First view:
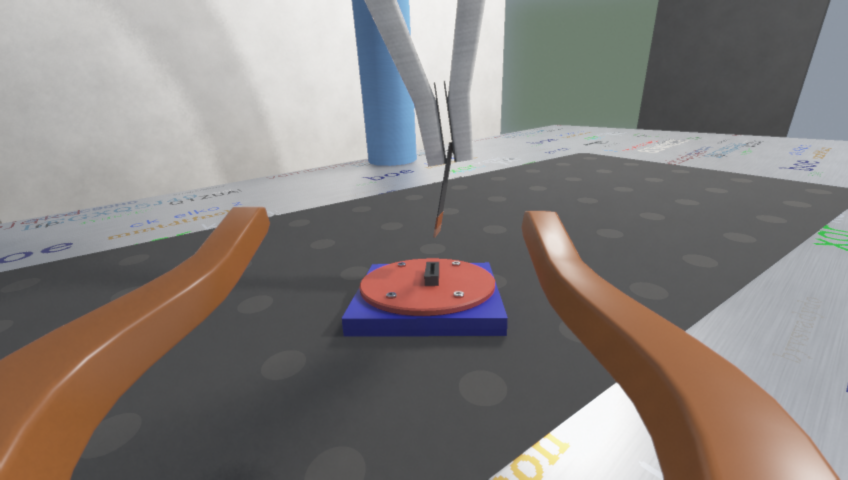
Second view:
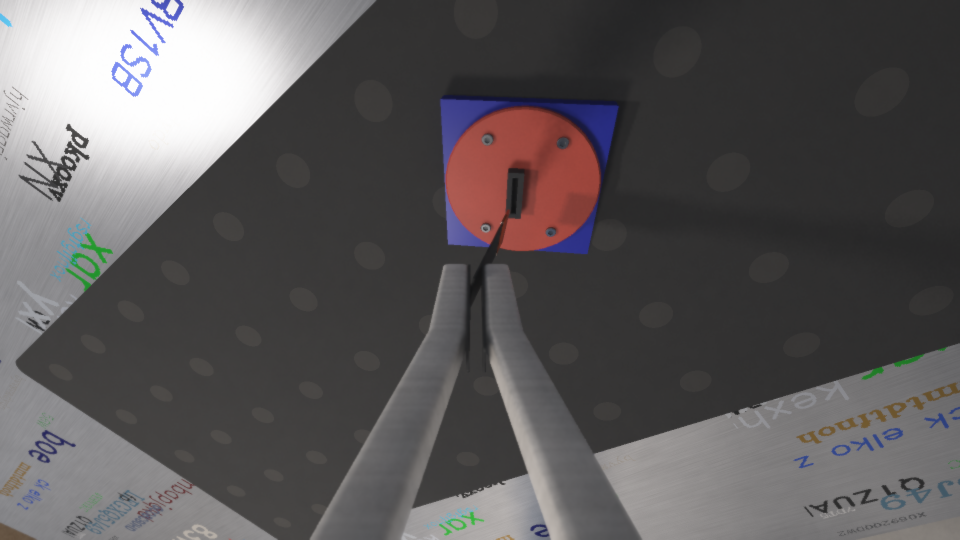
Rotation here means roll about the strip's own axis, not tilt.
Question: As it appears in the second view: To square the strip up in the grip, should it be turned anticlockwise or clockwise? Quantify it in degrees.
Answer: Anticlockwise, 8.7 degrees
